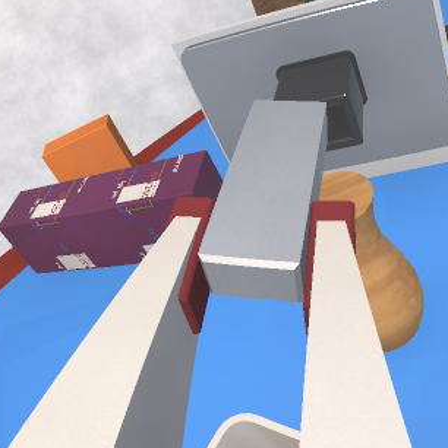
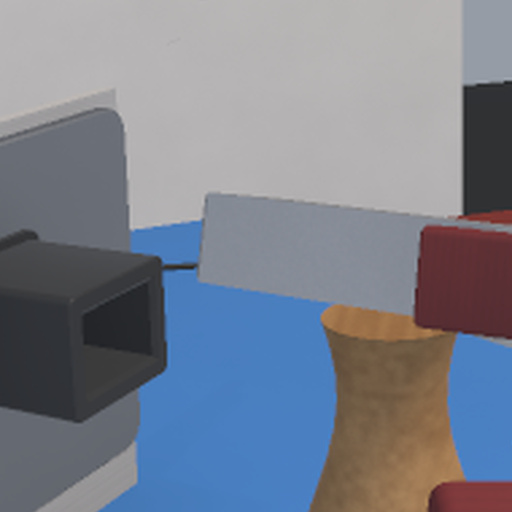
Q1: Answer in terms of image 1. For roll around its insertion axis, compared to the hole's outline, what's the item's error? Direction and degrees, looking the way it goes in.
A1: Clockwise 15°

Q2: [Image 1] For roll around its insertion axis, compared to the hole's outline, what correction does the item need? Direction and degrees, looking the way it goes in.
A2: Counterclockwise 15°

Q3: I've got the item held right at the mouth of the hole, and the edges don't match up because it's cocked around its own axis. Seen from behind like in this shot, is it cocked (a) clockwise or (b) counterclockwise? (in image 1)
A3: a

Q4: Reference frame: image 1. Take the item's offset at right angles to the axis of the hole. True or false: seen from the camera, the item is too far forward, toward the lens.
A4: True

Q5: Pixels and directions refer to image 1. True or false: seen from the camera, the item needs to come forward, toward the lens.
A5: False

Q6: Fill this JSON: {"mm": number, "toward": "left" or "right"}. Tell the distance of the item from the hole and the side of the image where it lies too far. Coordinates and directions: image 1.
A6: {"mm": 9, "toward": "left"}

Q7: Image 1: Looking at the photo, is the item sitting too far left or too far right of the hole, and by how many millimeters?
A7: Too far left, 9 mm

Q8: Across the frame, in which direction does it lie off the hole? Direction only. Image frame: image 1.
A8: left

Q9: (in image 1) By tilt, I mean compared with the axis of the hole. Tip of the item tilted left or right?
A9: Right

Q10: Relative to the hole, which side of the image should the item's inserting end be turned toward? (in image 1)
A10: Left
